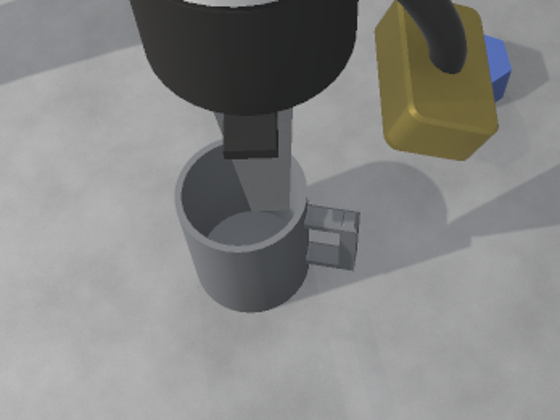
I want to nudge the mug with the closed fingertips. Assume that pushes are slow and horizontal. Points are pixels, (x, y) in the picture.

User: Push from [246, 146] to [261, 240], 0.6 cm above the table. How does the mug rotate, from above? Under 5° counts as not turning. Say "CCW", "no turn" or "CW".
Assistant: no turn
